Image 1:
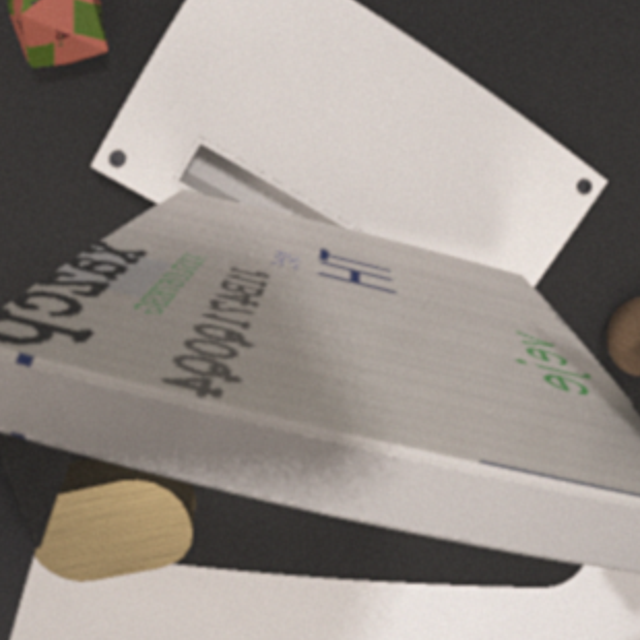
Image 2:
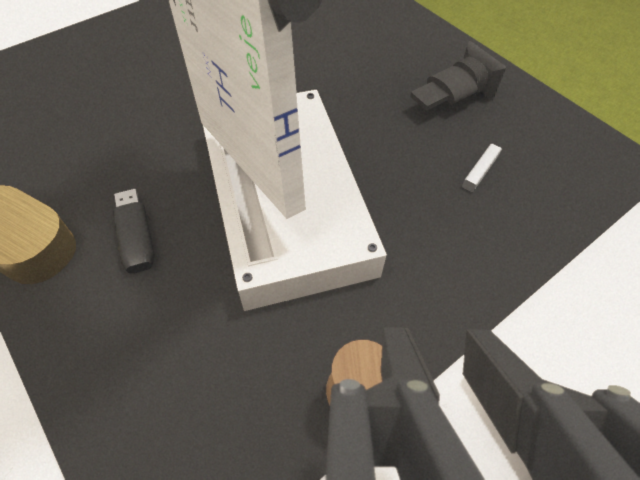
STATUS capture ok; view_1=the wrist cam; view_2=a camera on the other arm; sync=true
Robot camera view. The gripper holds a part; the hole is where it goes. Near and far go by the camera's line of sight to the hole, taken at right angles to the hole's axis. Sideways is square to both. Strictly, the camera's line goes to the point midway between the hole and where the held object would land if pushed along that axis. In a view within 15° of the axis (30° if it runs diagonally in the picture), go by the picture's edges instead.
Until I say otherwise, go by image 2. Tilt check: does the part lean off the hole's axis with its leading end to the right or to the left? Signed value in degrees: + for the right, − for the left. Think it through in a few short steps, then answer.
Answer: Leading end at [249, 163]
50 mm back along its center line: [231, 72]
If it were straight, that would be at [235, 81]
The difference has a component of 2.5 px to the left
At about 2.4 px/mm, that's 2.5 / 2.4 = 1.0 mm
Its rear end leans asin(1.0 / 50) = 1° that way, so its leading end points to the right
Answer: +1
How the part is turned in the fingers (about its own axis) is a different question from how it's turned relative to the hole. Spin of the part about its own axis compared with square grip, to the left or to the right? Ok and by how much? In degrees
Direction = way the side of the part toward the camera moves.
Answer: Left, 14 degrees
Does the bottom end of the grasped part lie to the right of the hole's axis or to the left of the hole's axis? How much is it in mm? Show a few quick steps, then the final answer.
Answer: Leading end at [249, 163], hole at [244, 188]
Gap along the axis ≈ 18.1 mm
Pushed straight in, it lands at [252, 186]
Its miss has a component of 8.5 px to the right
Scale that way ≈ 1.88 px/mm
Offset = 8.5 / 1.88 = 4.5 mm
Answer: Right, 4.5 mm
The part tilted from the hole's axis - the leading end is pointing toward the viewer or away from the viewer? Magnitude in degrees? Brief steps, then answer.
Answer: Leading end at [249, 163]
50 mm back along its center line: [231, 72]
If it were straight, that would be at [235, 81]
The difference has a component of 10.7 px away from the viewer
At about 1.53 px/mm, that's 10.7 / 1.53 = 7.0 mm
Its rear end leans asin(7.0 / 50) = 8° that way, so its leading end points toward the viewer
Answer: Toward, 8 degrees
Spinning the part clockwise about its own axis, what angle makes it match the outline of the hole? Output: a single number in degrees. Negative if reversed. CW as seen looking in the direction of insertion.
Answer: +18
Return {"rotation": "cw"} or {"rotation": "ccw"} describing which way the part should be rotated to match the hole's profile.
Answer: {"rotation": "cw"}
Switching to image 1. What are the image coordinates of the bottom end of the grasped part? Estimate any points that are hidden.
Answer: [349, 249]
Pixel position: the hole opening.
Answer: [332, 245]
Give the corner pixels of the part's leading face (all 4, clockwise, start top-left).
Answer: [183, 192], [519, 276], [509, 307], [177, 224]
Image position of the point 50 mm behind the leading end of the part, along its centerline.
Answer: [349, 303]
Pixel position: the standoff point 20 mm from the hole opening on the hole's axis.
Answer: [341, 265]
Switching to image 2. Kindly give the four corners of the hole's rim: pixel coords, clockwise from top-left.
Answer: [219, 132], [239, 128], [274, 256], [250, 262]
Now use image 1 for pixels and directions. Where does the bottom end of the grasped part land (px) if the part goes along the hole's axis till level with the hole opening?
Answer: [341, 231]
